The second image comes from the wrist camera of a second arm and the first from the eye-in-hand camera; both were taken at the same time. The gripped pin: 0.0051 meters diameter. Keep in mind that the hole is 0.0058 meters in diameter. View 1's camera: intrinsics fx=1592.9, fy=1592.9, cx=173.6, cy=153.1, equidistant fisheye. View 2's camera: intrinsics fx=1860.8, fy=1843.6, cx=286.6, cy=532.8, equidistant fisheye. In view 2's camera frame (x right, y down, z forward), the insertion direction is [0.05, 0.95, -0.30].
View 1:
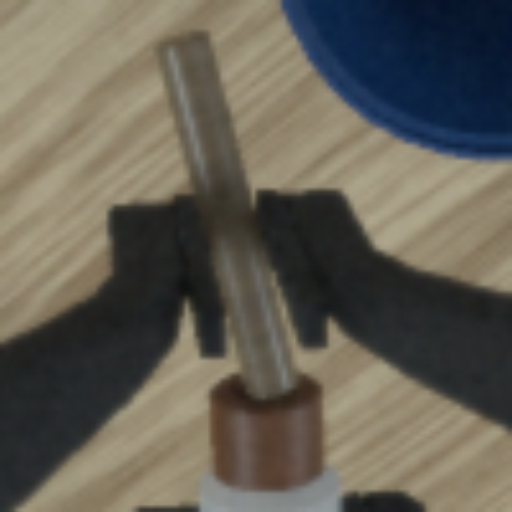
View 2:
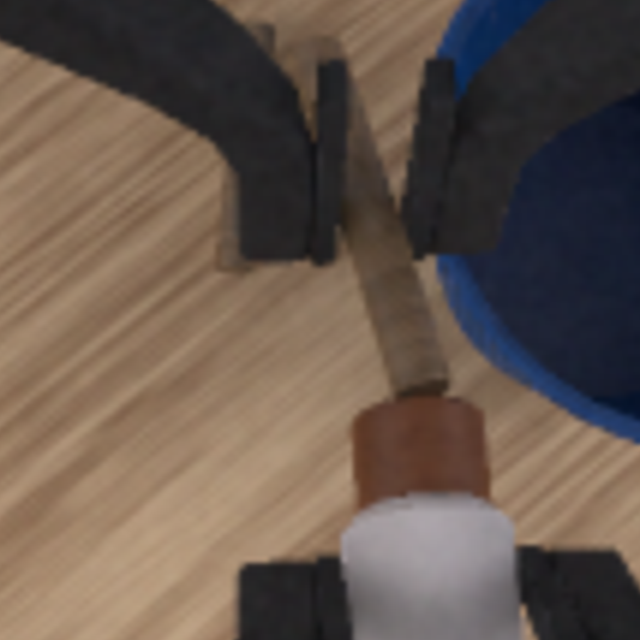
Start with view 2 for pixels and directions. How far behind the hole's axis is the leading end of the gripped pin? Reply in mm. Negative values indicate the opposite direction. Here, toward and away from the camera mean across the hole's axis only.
-2.8
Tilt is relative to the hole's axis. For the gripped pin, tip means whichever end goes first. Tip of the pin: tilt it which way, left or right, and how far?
11° to the left
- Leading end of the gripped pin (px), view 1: [273, 387]
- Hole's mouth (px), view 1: [265, 387]
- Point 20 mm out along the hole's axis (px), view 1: [256, 187]
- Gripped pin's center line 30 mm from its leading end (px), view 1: [193, 85]
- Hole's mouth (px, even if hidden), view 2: [416, 417]
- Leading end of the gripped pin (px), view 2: [423, 391]
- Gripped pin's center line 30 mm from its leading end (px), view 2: [328, 90]
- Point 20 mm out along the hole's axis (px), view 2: [398, 205]
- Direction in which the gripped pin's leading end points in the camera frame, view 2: [0.25, 0.92, -0.31]
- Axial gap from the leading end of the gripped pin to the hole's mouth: 1.1 mm
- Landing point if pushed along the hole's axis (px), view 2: [425, 404]
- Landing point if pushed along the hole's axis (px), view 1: [273, 398]
